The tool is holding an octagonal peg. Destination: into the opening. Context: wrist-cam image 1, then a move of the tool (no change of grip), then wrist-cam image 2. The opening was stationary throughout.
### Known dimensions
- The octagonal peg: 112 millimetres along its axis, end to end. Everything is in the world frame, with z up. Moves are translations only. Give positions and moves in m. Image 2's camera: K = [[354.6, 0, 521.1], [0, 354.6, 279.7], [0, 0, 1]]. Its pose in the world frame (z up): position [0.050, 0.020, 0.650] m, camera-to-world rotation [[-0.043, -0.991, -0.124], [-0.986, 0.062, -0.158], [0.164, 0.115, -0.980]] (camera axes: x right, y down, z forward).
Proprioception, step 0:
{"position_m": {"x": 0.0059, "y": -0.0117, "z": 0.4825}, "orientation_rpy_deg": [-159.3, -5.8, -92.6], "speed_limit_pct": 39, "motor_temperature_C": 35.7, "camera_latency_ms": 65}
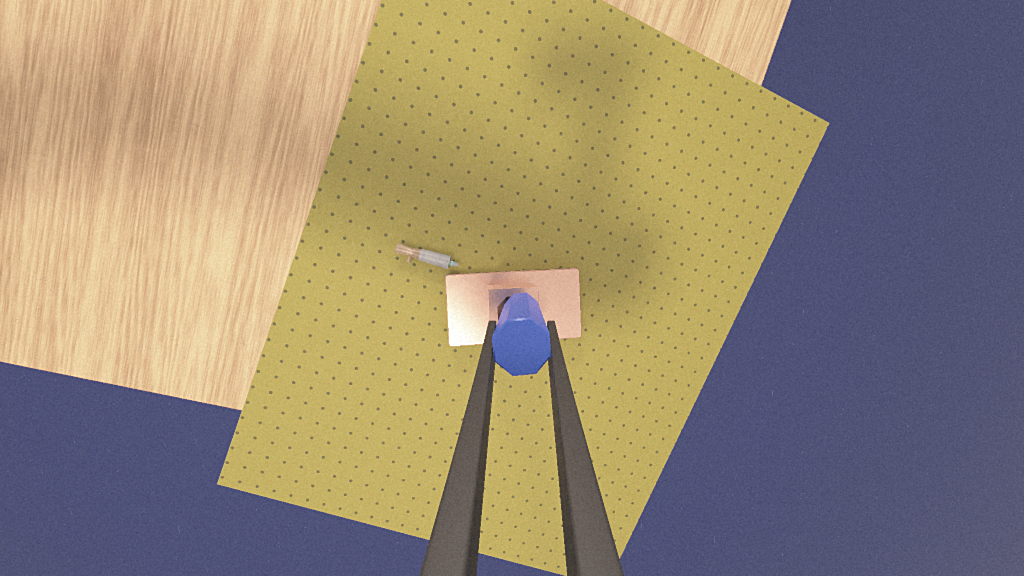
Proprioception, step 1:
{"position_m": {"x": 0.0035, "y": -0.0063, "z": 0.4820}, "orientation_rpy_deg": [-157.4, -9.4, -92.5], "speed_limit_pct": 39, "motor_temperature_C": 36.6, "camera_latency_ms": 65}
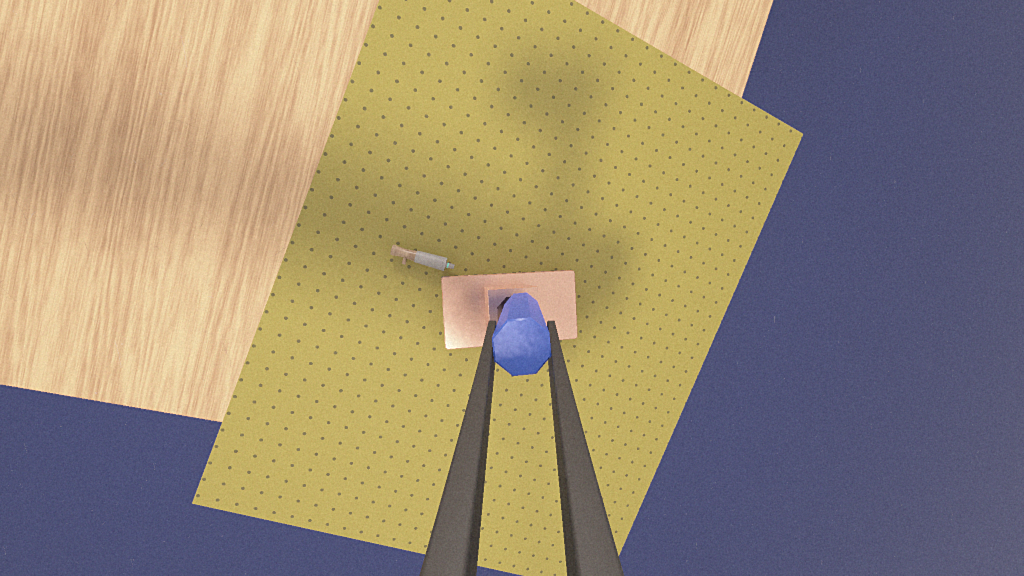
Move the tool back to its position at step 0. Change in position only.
{"x": 0.0024, "y": -0.0054, "z": 0.0005}

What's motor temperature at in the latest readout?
36.6 C
